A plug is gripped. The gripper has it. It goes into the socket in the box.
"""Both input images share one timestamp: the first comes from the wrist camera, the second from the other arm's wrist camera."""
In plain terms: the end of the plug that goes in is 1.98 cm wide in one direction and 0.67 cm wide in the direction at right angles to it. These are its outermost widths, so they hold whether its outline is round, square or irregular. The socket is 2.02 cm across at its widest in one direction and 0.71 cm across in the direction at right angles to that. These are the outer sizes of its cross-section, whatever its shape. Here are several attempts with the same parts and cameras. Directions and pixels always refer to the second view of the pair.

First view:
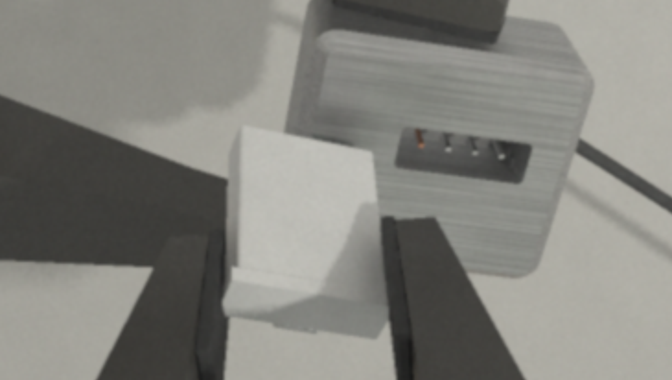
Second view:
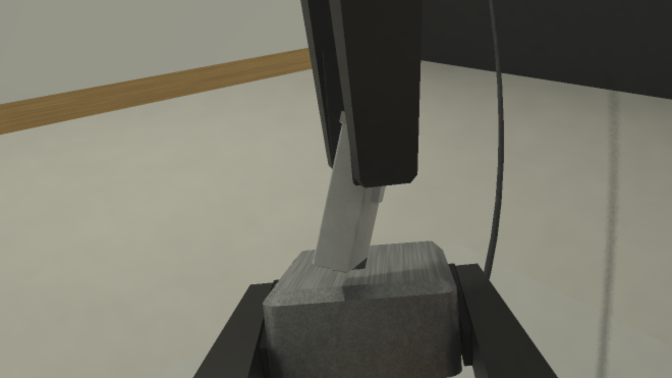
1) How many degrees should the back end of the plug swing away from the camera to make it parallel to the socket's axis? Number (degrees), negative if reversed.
-1
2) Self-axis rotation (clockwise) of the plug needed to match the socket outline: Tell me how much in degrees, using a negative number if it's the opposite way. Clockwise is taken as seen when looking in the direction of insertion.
-8
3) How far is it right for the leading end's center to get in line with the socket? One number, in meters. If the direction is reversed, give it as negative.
0.002
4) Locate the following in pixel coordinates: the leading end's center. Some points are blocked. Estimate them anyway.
(341, 261)
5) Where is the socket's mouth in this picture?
(351, 259)
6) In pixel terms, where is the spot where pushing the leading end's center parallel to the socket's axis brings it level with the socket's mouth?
(344, 288)

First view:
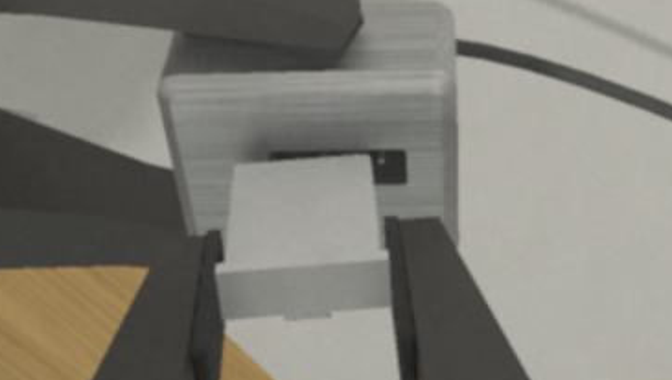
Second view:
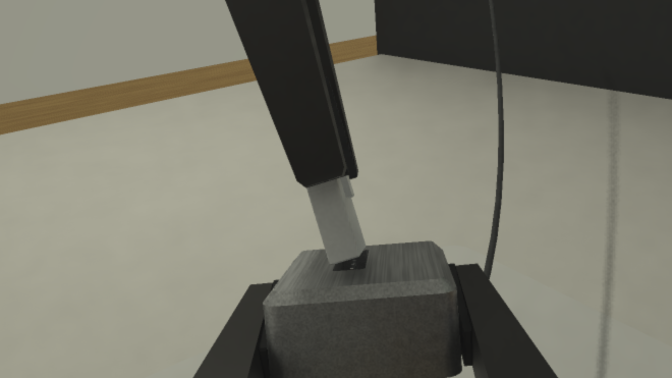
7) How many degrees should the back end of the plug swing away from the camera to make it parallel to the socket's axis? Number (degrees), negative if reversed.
-7
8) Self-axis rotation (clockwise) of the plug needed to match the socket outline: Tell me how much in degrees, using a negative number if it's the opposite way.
0
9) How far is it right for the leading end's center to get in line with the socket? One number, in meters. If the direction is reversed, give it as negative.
0.000
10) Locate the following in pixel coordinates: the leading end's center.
(349, 255)
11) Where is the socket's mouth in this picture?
(351, 259)
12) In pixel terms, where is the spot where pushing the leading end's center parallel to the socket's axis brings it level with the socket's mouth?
(350, 264)

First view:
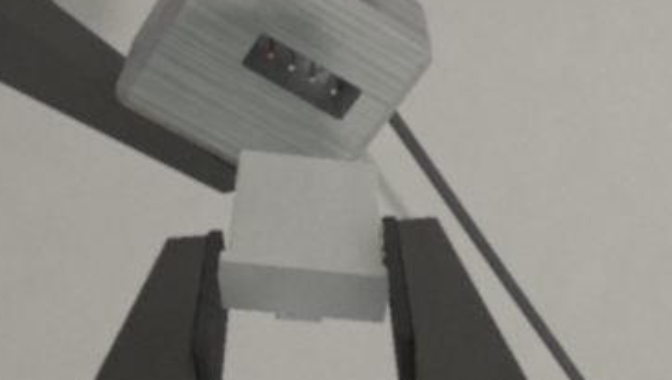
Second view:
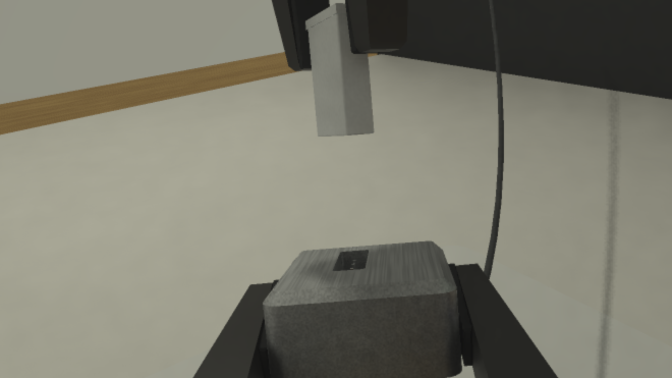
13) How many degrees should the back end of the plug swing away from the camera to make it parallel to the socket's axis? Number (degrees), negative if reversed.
0
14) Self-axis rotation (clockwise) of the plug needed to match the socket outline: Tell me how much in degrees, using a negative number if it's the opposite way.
26
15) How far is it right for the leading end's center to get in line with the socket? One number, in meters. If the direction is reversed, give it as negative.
-0.001
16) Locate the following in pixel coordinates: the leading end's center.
(344, 135)
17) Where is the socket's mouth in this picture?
(351, 259)
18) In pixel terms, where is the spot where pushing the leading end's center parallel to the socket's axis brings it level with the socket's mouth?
(355, 257)

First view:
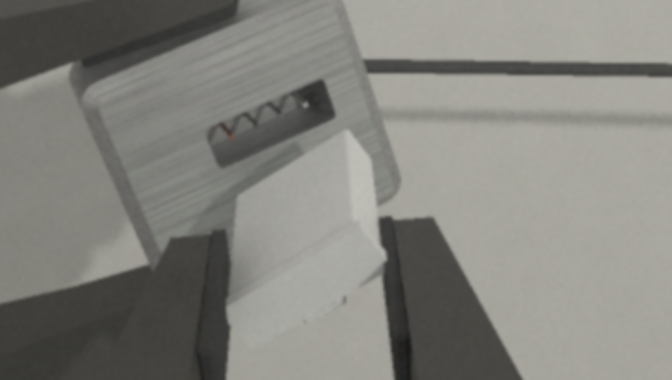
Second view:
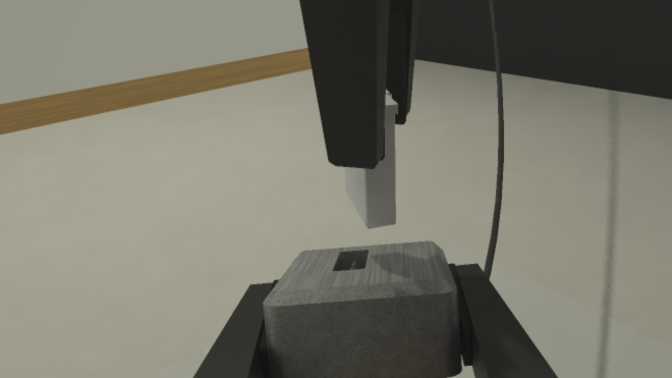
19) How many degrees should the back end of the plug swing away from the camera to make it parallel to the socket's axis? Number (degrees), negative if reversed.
20
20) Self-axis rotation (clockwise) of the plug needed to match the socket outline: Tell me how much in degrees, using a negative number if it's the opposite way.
17
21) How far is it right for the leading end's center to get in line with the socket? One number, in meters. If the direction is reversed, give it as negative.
-0.005
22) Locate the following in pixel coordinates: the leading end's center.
(369, 207)
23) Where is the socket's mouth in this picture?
(351, 259)
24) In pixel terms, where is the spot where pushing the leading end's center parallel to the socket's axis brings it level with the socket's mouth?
(373, 258)

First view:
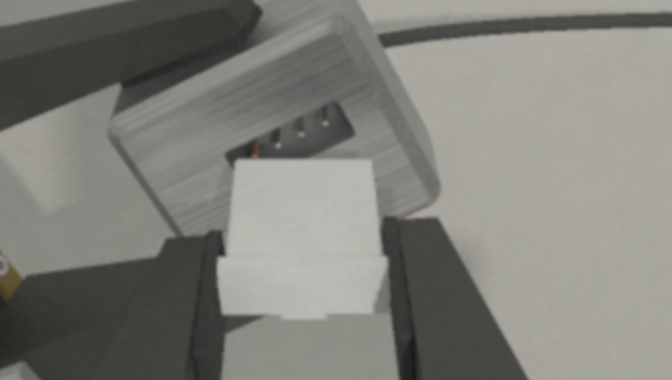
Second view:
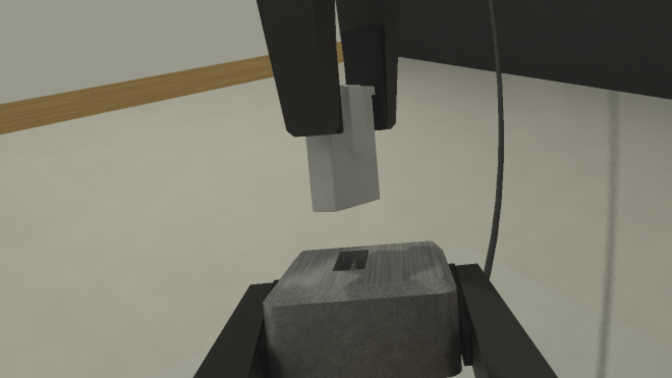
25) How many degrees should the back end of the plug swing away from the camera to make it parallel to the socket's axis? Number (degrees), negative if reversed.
0
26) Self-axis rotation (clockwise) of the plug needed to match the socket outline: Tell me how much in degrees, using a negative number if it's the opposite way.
-28
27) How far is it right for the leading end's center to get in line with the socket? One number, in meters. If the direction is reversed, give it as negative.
0.000
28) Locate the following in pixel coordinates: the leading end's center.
(348, 205)
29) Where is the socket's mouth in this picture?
(351, 259)
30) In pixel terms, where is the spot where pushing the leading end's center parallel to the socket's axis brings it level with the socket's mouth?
(352, 257)

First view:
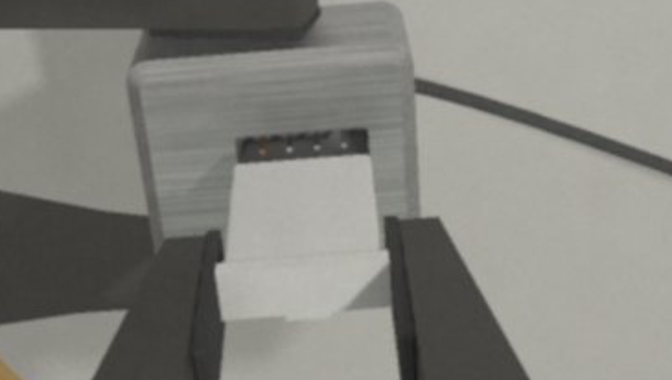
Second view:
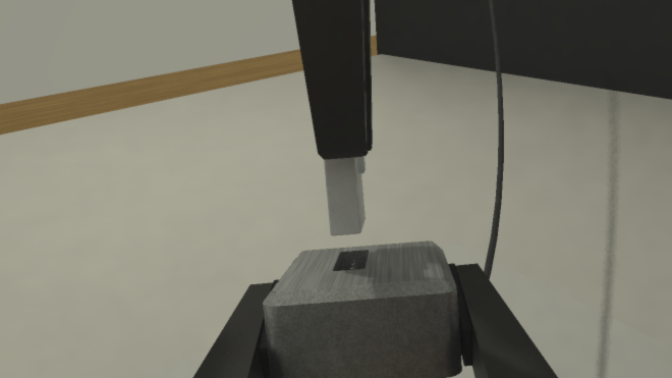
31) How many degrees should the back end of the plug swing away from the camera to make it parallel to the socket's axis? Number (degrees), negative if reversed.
0
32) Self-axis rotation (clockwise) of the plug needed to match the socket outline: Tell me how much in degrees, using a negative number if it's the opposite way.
0
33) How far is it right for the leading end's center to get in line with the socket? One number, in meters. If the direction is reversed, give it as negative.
0.000
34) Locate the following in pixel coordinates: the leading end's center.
(349, 227)
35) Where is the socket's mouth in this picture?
(351, 259)
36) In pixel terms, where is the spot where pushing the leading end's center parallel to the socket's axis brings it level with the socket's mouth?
(351, 259)
